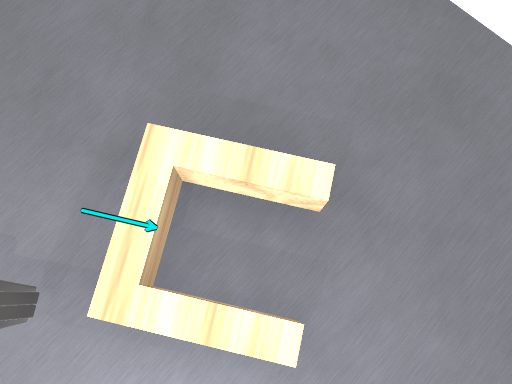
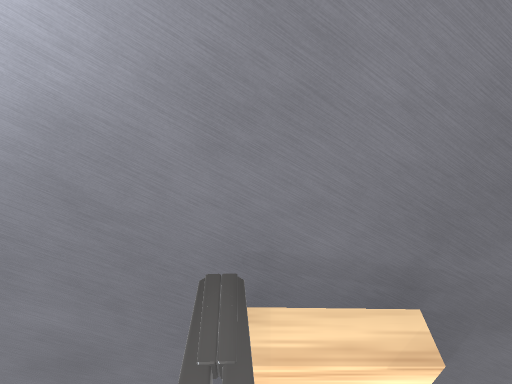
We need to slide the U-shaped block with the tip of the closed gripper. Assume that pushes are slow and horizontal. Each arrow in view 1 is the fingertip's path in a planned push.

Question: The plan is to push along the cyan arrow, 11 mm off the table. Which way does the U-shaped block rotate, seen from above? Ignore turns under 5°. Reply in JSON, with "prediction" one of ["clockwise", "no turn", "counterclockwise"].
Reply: {"prediction": "no turn"}
